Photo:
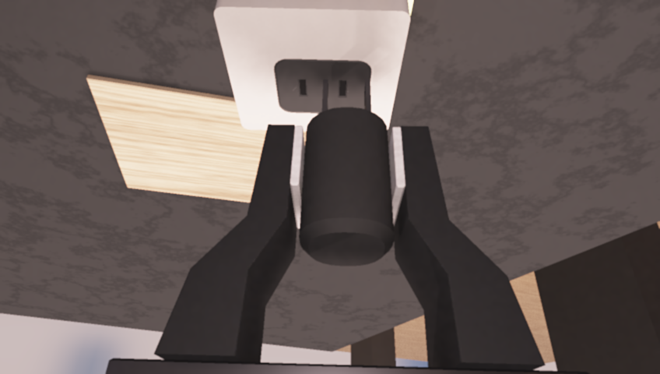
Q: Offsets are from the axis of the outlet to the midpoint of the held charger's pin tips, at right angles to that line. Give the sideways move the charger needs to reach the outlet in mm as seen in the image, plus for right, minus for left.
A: -7.4 mm
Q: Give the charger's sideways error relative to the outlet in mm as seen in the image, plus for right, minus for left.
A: +7.4 mm
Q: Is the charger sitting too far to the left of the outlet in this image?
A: No
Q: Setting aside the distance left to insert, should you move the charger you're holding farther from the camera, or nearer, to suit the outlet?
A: Farther
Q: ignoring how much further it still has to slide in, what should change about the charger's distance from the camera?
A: make it farther
